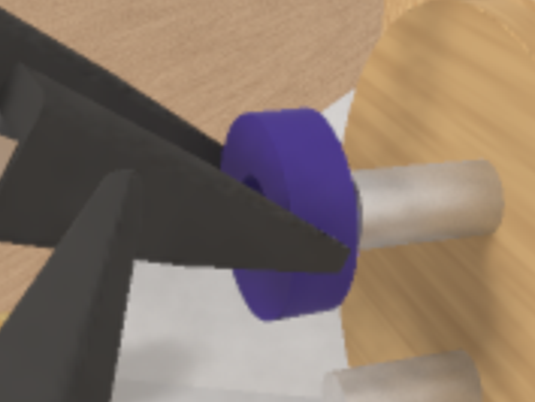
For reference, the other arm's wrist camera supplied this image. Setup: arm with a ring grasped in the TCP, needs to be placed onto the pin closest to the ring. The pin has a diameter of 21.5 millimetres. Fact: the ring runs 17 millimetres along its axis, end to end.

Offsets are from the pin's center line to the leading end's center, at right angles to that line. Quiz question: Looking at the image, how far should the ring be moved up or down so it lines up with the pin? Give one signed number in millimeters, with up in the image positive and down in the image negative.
-1.5 mm
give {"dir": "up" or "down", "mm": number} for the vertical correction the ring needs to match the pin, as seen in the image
{"dir": "down", "mm": 1.5}
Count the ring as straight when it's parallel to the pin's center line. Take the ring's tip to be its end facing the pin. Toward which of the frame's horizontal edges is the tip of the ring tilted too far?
Toward the top edge
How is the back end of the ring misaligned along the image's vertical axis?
Tilted down
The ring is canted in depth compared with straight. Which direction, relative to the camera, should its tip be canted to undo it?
Toward the camera
